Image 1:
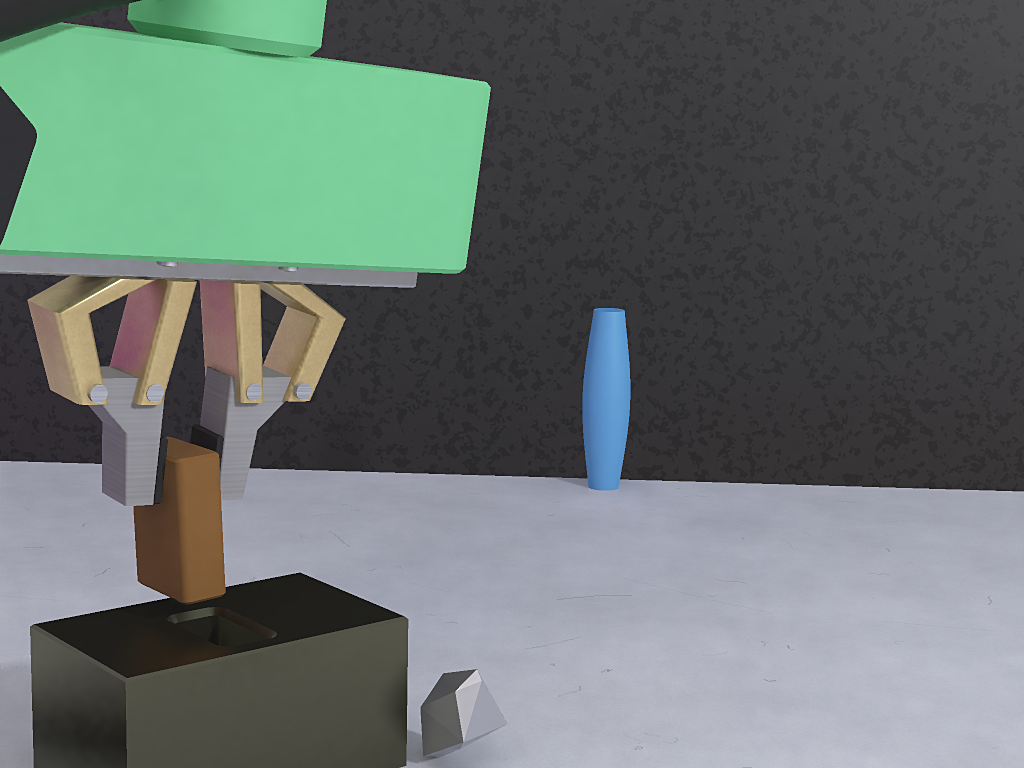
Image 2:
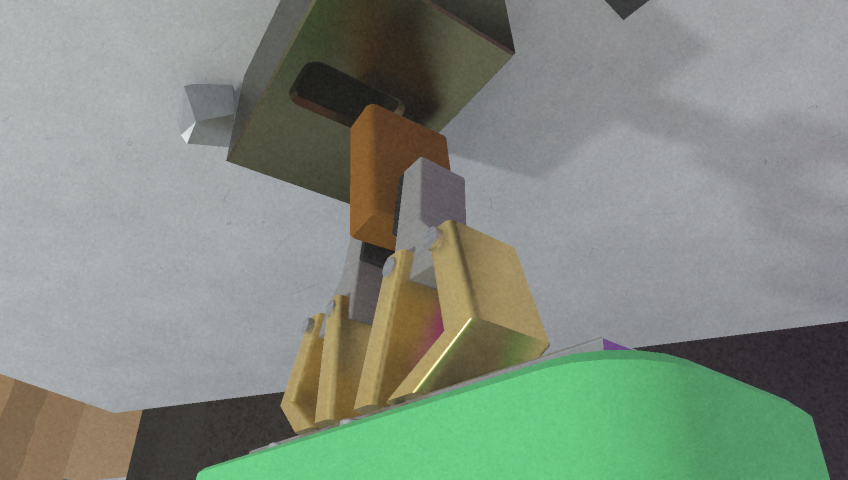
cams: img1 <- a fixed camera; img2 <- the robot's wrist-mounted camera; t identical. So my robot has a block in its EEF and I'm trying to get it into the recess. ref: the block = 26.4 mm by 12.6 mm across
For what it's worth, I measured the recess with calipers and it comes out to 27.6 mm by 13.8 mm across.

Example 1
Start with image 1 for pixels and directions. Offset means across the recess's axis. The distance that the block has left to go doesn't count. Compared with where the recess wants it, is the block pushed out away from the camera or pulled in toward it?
Pushed out
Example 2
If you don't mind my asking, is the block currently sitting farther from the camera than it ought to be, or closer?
farther
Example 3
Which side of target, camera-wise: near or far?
Far.
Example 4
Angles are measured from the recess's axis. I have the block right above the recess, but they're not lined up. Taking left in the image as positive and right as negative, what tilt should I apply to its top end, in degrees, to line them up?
-2.3°
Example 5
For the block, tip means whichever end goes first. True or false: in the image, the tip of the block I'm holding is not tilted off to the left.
True
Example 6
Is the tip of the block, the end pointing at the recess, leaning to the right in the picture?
Yes
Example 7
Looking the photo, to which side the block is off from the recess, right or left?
Left
